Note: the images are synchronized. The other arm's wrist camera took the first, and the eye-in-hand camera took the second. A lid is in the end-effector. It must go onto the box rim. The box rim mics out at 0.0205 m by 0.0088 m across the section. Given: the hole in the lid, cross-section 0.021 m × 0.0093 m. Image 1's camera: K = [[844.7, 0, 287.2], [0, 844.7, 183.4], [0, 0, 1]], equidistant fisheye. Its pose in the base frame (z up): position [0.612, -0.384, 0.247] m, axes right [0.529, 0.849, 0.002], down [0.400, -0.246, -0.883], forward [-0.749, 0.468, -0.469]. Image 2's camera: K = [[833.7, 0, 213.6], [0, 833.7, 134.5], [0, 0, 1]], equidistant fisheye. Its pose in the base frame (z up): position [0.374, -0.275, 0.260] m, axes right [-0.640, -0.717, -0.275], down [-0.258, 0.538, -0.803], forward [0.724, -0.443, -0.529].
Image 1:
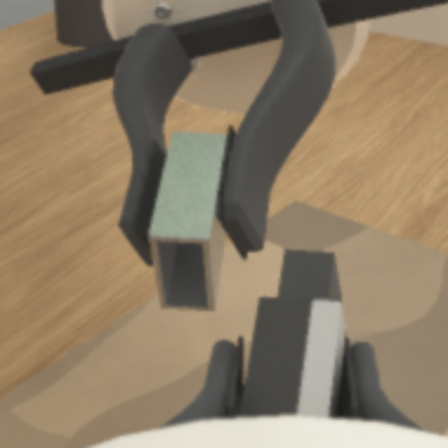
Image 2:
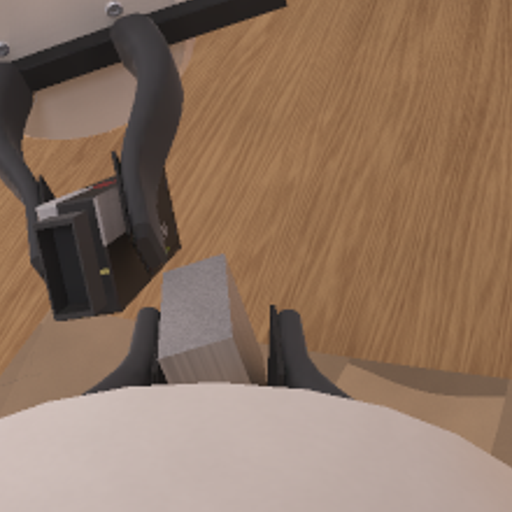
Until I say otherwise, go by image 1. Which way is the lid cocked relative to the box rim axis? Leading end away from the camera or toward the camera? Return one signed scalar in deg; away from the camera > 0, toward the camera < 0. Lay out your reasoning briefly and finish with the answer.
Leading end at [183, 276]
30 mm back along its center line: [201, 175]
If it were straight, that would be at [209, 154]
The difference has a component of 18.3 px away from the camera
At about 2.26 px/mm, that's 18.3 / 2.26 = 8.1 mm
Its back end leans asin(8.1 / 30) = 16° that way, so its leading end points toward the camera
=> -16

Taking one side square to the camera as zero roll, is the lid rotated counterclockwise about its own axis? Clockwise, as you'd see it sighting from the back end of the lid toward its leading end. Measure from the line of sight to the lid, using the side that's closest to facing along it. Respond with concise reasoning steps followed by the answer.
Across its leading end, its midline runs from [154, 274] to [212, 277]
Square to the camera, that would run from [154, 270] to [212, 281]
So it's rolled about 11° clockwise
=> no

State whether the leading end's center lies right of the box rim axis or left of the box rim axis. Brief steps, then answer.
Leading end at [183, 276], box rim at [315, 275]
Gap along the axis ≈ 3.6 mm
Pushed straight on, it lands at [180, 292]
Its miss has a component of 130.1 px left
Scale that way ≈ 5.16 px/mm
Offset = 130.1 / 5.16 = 25.2 mm
=> left

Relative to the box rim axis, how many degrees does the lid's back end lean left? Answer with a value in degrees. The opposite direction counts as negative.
3

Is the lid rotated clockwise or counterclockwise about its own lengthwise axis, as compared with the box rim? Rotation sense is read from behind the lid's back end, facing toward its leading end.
counterclockwise

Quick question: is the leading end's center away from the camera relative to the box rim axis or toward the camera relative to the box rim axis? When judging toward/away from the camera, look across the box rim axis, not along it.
away

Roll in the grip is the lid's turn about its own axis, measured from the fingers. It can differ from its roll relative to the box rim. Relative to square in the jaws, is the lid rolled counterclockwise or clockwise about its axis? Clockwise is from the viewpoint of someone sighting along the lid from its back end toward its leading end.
counterclockwise
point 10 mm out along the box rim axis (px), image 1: [321, 228]
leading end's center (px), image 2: [214, 314]
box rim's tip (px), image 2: [63, 270]
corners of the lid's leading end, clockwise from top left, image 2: [163, 272], [224, 252], [262, 355], [204, 372]
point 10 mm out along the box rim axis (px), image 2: [47, 281]
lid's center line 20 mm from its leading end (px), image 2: [217, 370]
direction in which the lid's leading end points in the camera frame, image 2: [-0.03, -0.28, 0.96]
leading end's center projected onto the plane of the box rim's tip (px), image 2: [216, 310]

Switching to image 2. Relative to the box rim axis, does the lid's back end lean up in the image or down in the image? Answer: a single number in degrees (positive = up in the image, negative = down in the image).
-13

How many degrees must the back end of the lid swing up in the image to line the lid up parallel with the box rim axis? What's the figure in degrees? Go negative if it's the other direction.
13
